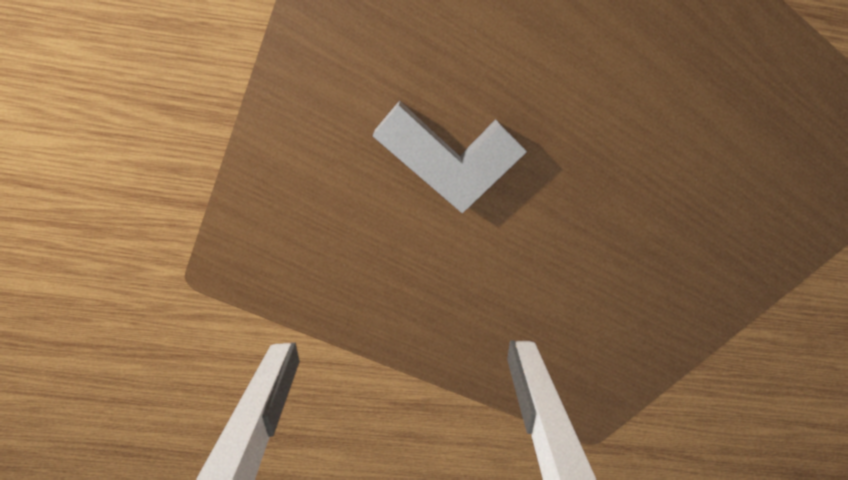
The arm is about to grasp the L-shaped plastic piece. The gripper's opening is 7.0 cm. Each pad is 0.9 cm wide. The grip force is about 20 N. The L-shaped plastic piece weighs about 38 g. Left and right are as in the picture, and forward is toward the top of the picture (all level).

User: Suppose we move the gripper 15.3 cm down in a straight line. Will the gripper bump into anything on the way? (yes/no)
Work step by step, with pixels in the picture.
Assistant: Path of the gripper's tip: (403, 350) to (411, 185)
Height above the table: 15.6 cm to 0.3 cm
After 14.1 cm, a finger hits the L-shaped plastic piece at (466, 197).
Answer: yes
